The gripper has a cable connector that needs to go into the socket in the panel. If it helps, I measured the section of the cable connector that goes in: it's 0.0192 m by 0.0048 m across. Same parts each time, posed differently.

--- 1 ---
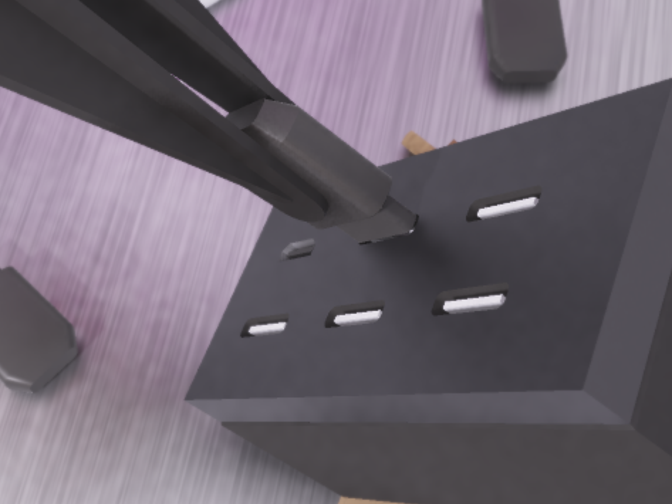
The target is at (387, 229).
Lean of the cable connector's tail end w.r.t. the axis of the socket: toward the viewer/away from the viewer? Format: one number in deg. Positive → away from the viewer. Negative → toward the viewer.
0

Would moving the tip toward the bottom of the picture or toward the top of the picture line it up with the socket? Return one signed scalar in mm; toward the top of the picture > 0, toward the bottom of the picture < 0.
0.0
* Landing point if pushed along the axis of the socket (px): (387, 229)
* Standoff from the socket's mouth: 0.2 mm

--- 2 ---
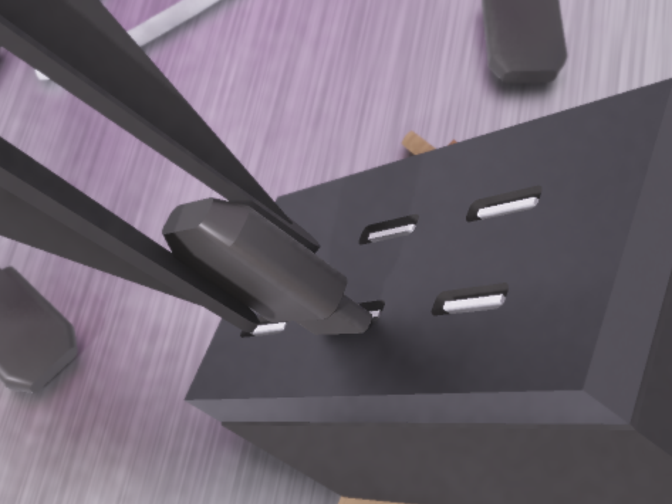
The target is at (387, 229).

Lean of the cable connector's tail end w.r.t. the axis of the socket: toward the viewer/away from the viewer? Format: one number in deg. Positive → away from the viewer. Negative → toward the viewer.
-1

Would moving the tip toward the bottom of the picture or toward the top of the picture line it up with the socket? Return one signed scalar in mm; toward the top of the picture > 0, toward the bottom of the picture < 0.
22.4
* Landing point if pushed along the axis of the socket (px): (346, 327)
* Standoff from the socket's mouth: 1.1 mm

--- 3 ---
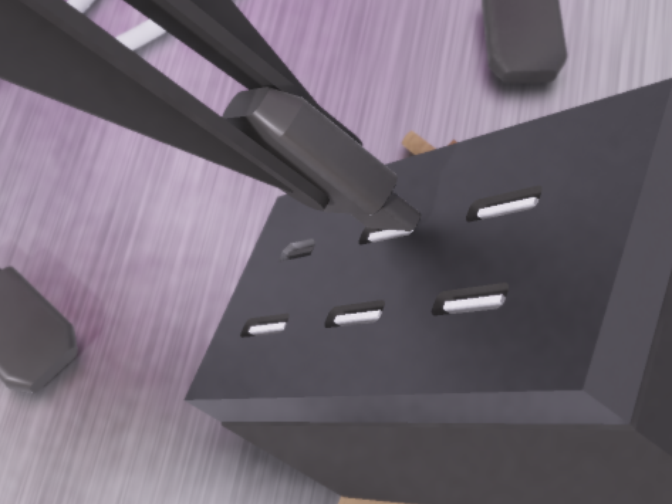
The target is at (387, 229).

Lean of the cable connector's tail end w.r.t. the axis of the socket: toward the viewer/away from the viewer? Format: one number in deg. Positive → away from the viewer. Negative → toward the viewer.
1

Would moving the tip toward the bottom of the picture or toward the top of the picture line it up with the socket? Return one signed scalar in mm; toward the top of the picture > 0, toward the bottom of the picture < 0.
-2.4
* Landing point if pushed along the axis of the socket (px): (402, 227)
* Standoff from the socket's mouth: 2.6 mm

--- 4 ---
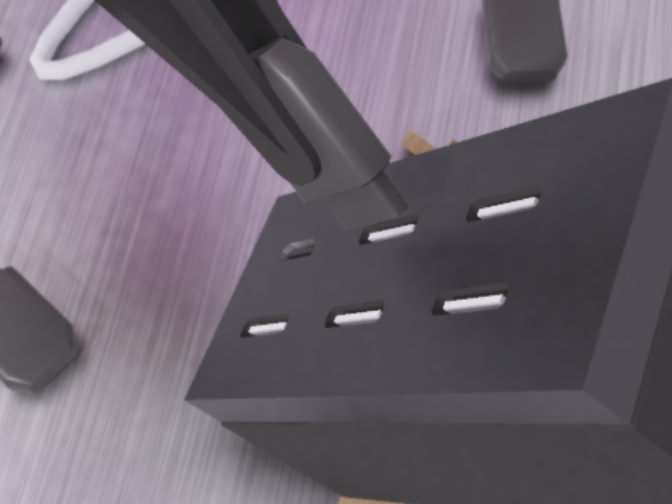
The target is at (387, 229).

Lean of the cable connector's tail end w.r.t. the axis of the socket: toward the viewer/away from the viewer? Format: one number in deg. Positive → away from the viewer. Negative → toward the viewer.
9
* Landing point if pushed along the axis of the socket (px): (404, 239)
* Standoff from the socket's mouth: 8.4 mm

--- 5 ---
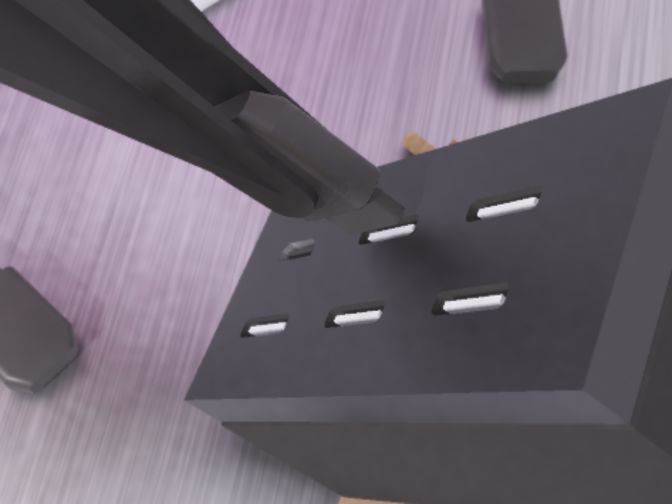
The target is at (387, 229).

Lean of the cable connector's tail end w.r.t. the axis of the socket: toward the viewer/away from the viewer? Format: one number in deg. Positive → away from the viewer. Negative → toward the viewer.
0

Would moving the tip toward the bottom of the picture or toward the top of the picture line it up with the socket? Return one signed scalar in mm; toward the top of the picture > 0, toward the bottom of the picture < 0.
0.0
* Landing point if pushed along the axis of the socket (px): (387, 229)
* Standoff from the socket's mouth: 3.5 mm
